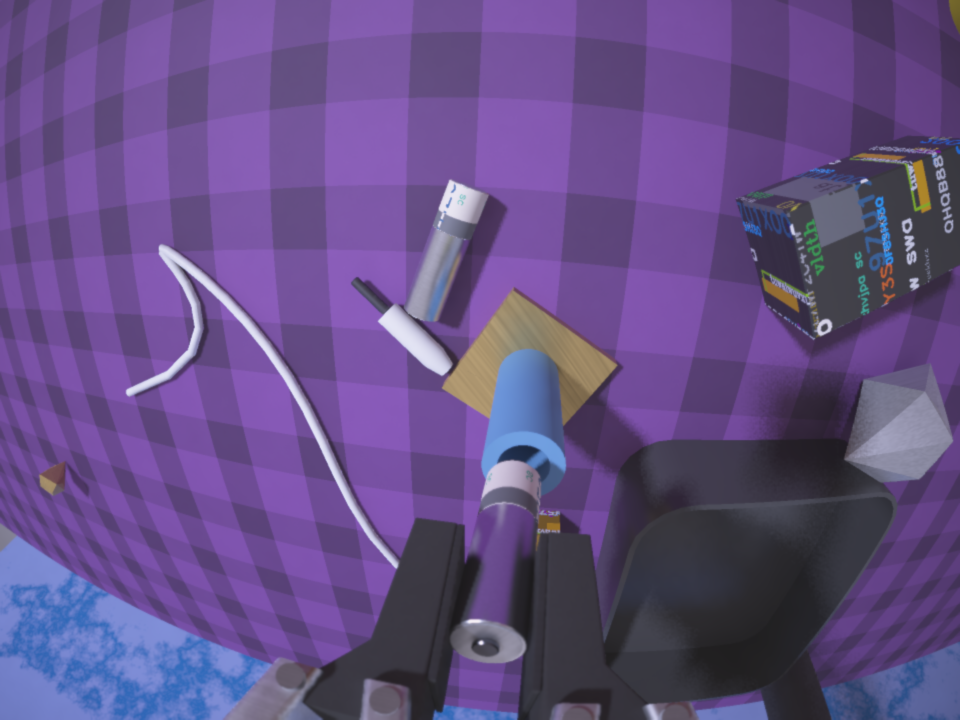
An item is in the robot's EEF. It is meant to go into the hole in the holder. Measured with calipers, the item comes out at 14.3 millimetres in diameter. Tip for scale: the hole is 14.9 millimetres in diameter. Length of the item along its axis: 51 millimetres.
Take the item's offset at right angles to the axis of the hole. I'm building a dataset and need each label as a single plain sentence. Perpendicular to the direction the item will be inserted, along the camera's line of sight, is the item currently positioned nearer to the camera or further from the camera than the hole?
It is positioned nearer to the camera.

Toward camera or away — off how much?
1.6 mm toward the camera.

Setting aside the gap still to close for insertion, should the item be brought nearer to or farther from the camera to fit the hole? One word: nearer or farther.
farther

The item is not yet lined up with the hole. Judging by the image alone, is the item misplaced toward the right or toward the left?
Toward the left

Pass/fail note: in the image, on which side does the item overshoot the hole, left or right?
Left

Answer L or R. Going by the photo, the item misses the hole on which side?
L

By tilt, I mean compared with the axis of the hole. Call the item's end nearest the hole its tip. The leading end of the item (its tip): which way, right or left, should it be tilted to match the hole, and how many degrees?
Left, 2.3°

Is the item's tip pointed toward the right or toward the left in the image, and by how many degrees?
Toward the right, 2.3°

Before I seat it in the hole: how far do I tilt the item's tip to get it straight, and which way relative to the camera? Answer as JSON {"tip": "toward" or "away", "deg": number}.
{"tip": "toward", "deg": 2.0}
